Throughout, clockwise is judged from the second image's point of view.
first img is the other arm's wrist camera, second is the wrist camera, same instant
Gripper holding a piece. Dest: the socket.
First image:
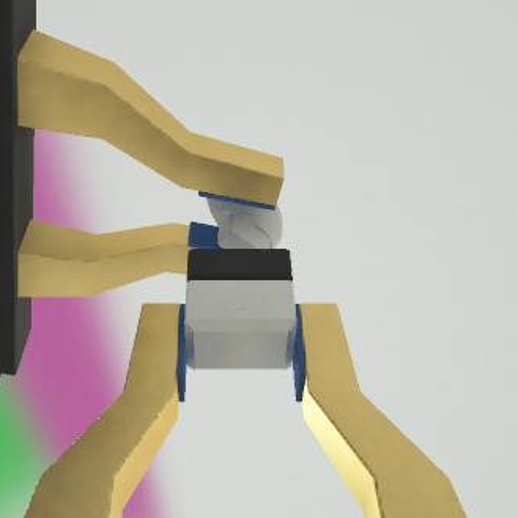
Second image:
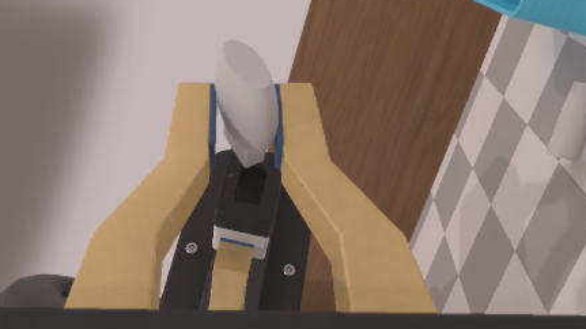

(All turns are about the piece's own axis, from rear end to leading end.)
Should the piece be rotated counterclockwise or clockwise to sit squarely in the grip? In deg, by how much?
clockwise, 27°

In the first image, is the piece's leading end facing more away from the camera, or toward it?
toward

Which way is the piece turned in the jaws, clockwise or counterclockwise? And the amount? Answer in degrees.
counterclockwise, 27°
